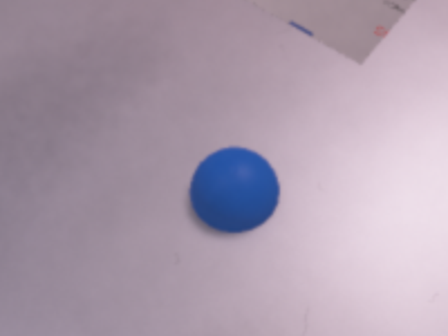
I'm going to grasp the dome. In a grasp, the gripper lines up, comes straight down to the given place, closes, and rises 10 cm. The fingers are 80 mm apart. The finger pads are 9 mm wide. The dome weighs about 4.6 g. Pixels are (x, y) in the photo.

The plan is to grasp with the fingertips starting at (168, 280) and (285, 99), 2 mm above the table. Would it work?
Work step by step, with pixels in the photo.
Way in: clear.
The fingers overlap it by 13 mm from their tips.
Width at the pads: 30 mm
Once gripped, the pads press on it about 15° from head-on.
Weight: about 4.6 g
Center of mass: (234, 183), 2 mm horizontally from the middle of where it's gripped
The pads can hold that.
Answer: Yes
